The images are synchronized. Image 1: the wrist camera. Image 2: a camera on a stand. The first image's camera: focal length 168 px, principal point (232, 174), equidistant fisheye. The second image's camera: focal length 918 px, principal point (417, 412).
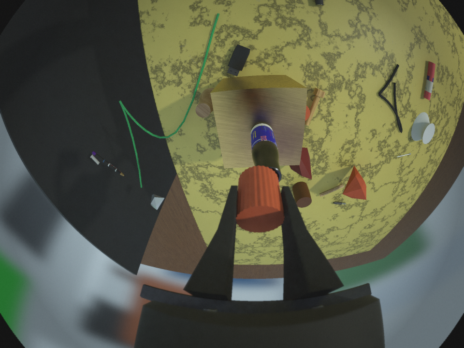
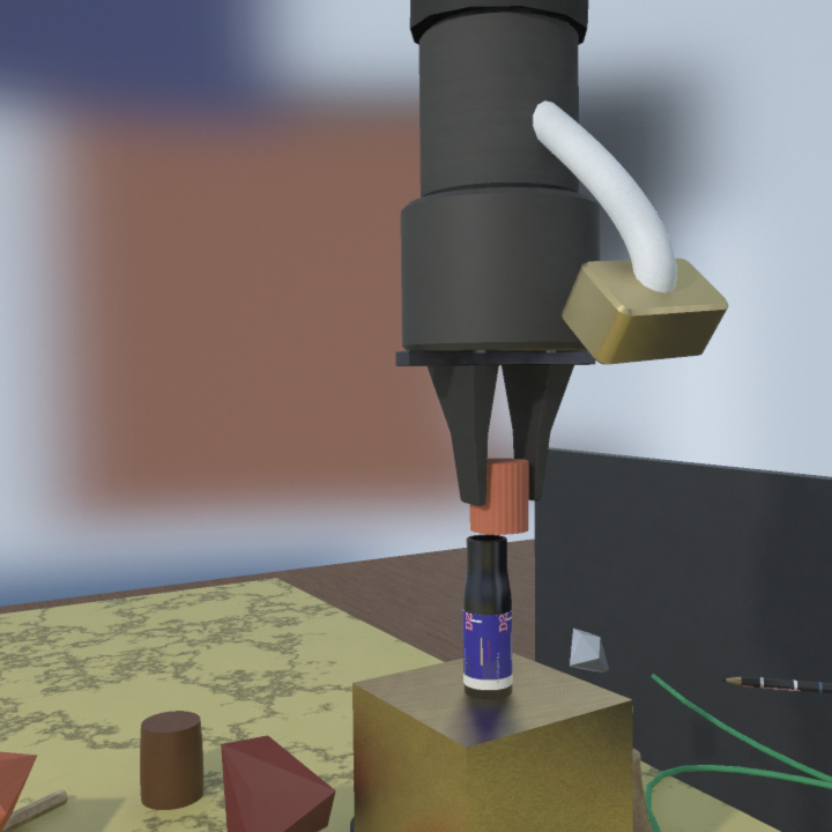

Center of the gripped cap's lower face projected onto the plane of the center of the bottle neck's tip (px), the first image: (258, 178)
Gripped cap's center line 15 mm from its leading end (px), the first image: (259, 199)
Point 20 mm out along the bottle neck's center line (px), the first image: (271, 202)
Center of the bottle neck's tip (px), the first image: (268, 177)
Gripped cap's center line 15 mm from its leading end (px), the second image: (499, 494)
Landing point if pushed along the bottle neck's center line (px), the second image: (499, 536)

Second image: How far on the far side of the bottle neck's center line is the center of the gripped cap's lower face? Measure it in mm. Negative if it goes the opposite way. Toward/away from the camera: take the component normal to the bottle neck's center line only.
4.1

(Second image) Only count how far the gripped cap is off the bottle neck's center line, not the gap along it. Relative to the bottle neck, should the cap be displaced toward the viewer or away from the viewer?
Toward the viewer
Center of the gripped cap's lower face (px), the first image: (258, 181)
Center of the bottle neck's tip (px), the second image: (486, 537)
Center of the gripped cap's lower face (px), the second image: (499, 529)
